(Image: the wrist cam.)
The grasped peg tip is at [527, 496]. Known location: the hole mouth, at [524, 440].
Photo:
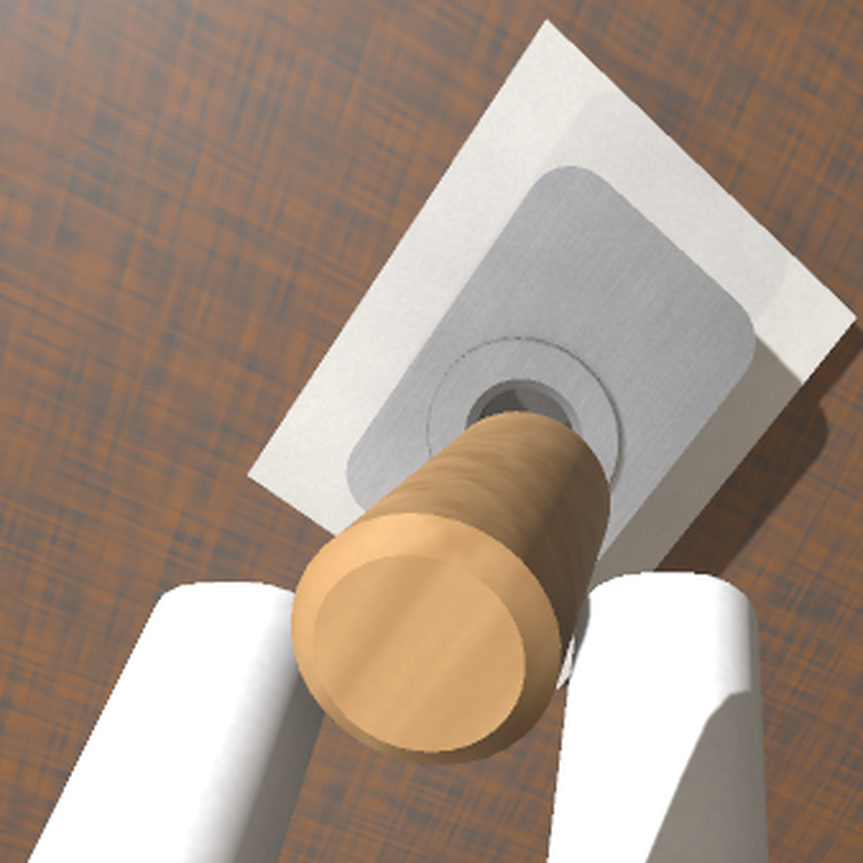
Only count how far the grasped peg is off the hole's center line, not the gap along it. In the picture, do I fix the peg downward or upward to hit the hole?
Fix it downward in the picture.
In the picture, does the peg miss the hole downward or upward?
It misses upward in the picture.
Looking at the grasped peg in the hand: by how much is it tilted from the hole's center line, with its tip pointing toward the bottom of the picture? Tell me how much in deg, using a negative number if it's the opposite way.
-1.1
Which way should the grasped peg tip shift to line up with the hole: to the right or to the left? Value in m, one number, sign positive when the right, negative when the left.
-0.0049
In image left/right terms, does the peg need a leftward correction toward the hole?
Yes
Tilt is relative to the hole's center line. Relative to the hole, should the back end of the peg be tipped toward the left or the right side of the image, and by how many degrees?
Toward the right side, 6.0 degrees
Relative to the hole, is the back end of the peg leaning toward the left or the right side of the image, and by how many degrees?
Toward the left side, 6.0 degrees
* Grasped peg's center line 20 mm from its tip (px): [491, 549]
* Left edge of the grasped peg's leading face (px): [463, 496]
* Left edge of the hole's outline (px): [474, 441]
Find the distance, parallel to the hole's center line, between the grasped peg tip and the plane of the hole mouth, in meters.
Unclear from nearly end-on: about 0.0840 to 0.1040 m. A side view would help.
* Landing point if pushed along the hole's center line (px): [549, 396]
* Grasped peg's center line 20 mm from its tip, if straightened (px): [517, 544]
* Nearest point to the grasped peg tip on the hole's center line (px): [485, 569]
